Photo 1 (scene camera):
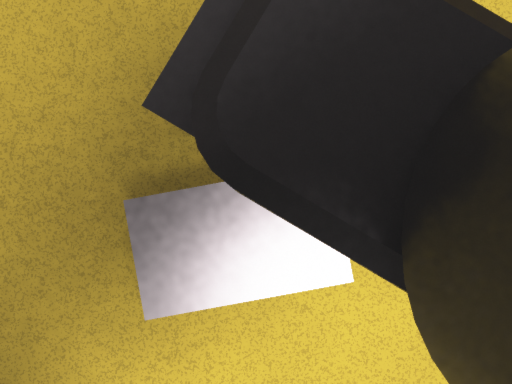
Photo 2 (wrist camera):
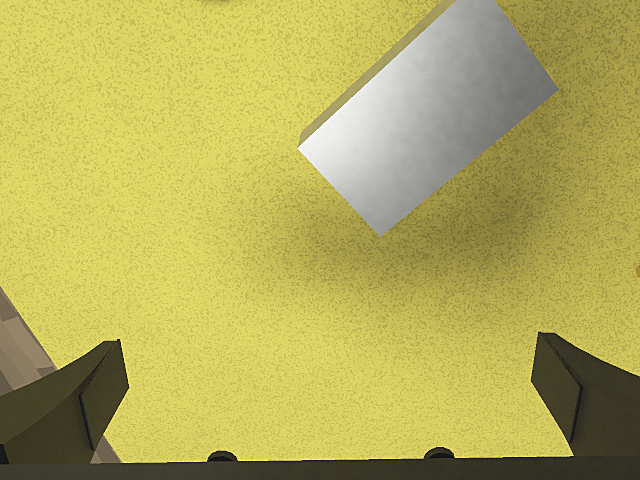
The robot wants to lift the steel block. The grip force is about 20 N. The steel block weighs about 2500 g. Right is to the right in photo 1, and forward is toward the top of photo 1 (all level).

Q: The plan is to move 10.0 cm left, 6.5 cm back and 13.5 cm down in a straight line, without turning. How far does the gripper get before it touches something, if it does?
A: All the way
